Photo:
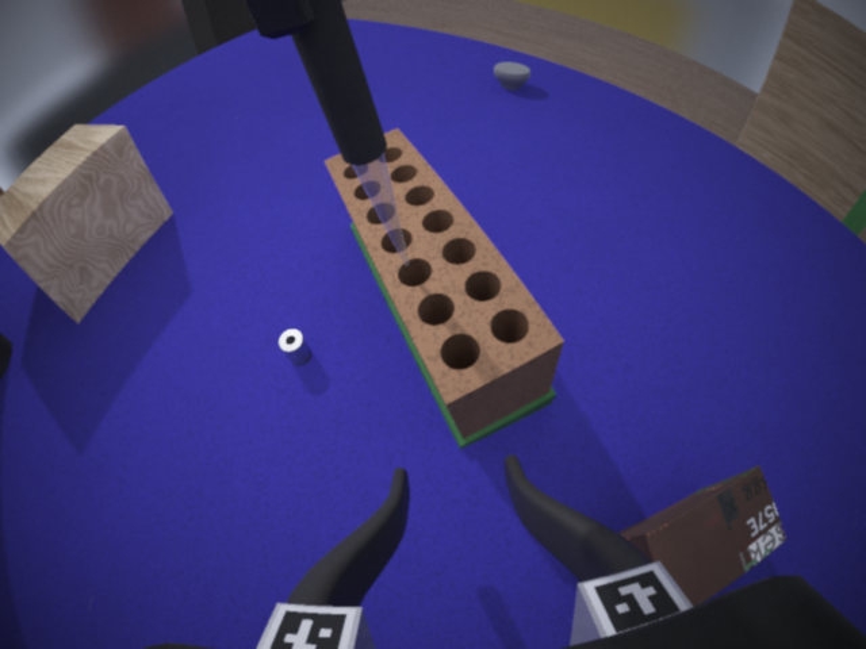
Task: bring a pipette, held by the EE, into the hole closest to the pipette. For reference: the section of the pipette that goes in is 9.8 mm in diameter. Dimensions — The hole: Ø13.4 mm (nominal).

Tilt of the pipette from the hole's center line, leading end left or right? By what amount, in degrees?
0°
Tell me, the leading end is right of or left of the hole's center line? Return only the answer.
left
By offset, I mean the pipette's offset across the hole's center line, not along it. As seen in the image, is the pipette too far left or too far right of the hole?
Too far left
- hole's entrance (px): (414, 272)
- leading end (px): (407, 264)
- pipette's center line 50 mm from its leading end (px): (368, 159)
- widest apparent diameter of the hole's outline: 35 px
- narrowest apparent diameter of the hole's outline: 27 px
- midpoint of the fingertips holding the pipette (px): (307, 19)
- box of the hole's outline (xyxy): [397, 258, 432, 286]
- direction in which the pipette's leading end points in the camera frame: [0.17, 0.47, 0.87]
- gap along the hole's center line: 4.9 mm
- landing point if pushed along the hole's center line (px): (409, 271)
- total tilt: 0°
